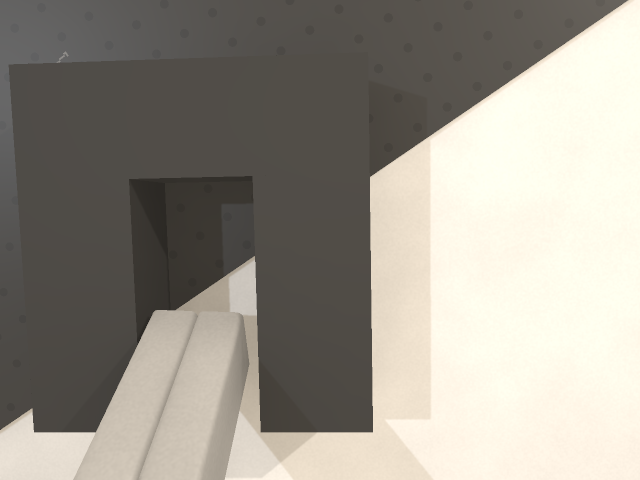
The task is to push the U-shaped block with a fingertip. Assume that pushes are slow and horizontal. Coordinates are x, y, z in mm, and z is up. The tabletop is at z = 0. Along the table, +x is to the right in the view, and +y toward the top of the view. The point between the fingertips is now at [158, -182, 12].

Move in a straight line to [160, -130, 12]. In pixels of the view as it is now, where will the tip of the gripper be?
[208, 132]

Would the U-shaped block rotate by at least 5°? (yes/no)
no

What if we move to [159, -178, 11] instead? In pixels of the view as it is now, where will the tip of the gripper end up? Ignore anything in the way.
[207, 319]
